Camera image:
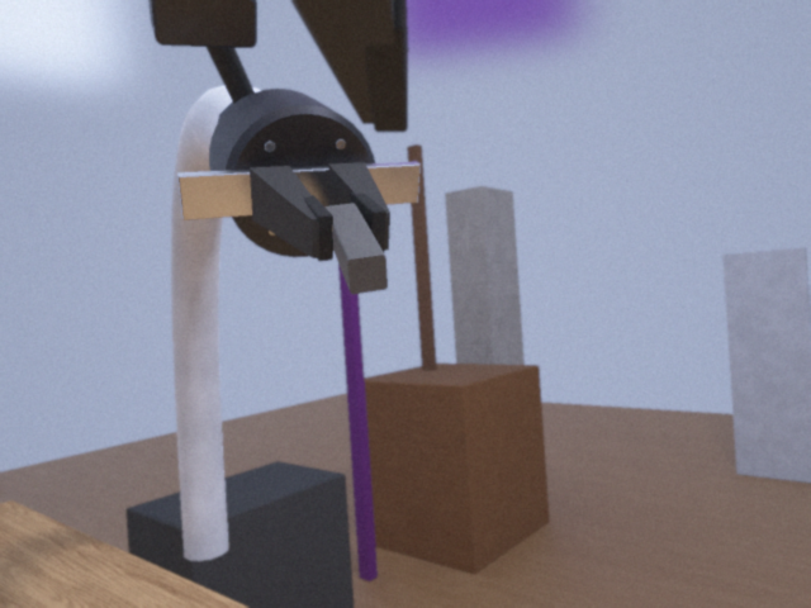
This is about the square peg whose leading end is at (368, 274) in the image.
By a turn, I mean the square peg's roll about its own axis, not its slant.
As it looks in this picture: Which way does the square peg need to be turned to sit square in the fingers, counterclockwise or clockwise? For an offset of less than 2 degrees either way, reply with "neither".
Clockwise
